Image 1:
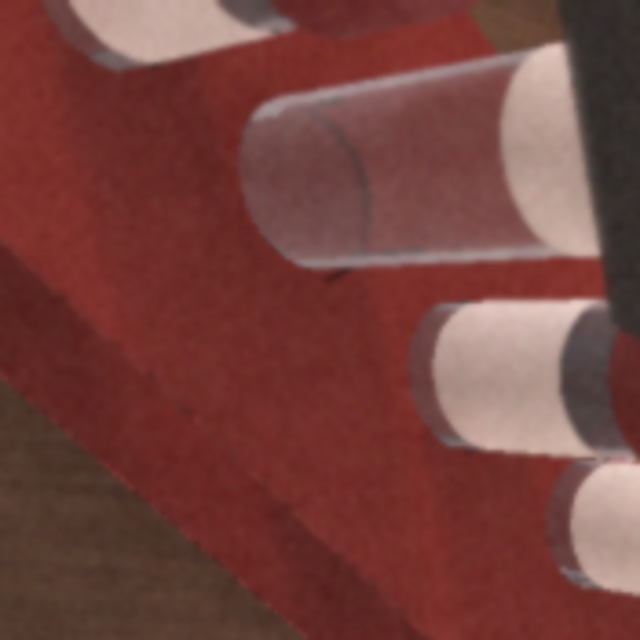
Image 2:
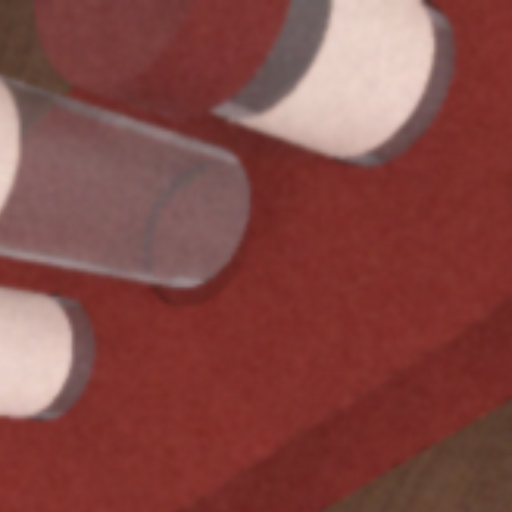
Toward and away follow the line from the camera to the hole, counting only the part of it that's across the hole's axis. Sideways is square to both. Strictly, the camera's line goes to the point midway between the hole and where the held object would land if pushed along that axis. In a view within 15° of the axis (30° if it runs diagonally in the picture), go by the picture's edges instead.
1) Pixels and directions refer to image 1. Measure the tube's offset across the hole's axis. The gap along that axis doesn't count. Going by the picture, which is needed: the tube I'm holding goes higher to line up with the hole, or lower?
lower
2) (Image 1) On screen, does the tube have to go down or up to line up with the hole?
Down
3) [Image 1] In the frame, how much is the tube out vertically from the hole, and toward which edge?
1 mm, toward the top edge
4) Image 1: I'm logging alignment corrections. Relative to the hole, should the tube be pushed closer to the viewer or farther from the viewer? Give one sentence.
It should be pushed farther from the viewer.
